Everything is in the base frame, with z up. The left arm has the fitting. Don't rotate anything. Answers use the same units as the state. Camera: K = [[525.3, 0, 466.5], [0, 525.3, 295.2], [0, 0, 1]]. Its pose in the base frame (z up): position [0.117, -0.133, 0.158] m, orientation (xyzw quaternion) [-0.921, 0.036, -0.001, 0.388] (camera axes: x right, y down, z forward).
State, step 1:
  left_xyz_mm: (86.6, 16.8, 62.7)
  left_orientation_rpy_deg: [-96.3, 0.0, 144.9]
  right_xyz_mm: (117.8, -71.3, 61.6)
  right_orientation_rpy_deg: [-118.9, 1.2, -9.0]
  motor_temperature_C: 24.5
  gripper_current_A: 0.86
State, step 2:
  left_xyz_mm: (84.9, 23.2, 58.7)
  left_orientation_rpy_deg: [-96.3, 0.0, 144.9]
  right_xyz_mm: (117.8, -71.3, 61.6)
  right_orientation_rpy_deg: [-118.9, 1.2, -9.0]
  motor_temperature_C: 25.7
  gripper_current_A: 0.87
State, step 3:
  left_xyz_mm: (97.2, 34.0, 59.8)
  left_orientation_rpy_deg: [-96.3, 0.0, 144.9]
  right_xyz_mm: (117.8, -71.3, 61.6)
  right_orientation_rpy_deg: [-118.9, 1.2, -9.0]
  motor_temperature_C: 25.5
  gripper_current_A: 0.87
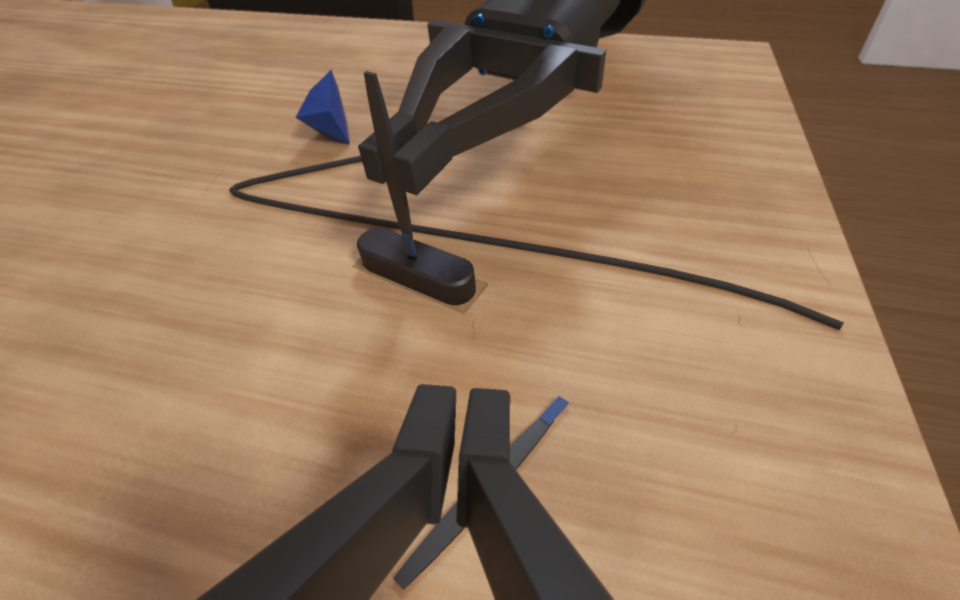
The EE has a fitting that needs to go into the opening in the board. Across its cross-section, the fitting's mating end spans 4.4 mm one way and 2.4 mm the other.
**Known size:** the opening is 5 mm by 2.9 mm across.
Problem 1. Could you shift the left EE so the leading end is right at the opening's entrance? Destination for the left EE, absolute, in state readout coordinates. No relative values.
(97.3, 34.2, 57.8)
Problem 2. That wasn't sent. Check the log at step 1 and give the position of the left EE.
(86.6, 16.8, 62.7)
